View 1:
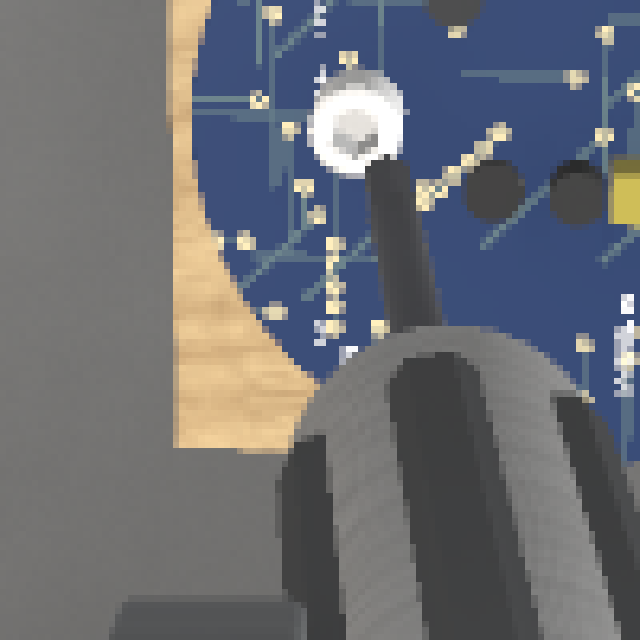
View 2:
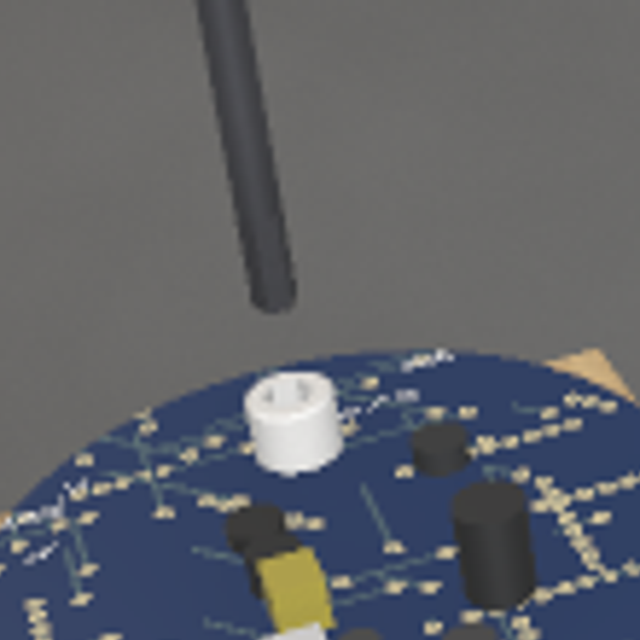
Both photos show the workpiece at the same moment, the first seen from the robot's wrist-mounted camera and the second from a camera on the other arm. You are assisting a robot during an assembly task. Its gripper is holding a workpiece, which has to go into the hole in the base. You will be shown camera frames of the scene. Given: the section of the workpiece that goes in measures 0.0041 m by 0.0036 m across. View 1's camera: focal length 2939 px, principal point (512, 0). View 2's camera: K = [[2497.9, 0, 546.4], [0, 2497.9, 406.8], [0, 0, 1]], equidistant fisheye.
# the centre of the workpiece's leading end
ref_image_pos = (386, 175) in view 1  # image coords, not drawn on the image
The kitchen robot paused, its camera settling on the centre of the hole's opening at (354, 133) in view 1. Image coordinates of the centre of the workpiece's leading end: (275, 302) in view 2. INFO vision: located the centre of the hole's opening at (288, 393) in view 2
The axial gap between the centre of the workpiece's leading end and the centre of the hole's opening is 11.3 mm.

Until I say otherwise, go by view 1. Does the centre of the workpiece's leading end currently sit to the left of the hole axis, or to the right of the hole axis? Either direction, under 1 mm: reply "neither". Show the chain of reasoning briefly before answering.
Tip at (386, 175), hole at (354, 133)
Gap along the axis ≈ 11.3 mm
Pushed straight in, it lands at (393, 133)
Its miss has a component of 38.0 px to the right
Scale that way ≈ 11.55 px/mm
Offset = 38.0 / 11.55 = 3.3 mm
=> Right
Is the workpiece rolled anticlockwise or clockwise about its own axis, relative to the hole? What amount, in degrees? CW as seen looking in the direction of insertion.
Hard to tell from this view: probably between 7° clockwise and 25° anticlockwise. I'd look again from closer, or from another side.
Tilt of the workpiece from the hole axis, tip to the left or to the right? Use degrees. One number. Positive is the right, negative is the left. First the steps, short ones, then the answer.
Tip at (386, 175)
50 mm back along its center line: (434, 422)
If it were straight, that would be at (347, 417)
The difference has a component of 86.4 px to the right
At about 15.01 px/mm, that's 86.4 / 15.01 = 5.8 mm
Its tail end leans asin(5.8 / 50) = 7° that way, so its tip points to the left
=> -7
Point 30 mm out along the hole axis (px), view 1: (330, 253)
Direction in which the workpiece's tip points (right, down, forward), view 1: [-0.10, -0.27, 0.96]
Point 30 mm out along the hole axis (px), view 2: (229, 94)
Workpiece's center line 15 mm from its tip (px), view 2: (249, 159)
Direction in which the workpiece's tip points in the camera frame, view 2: [0.08, 0.77, 0.64]
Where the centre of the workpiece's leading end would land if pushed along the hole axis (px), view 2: (297, 411)
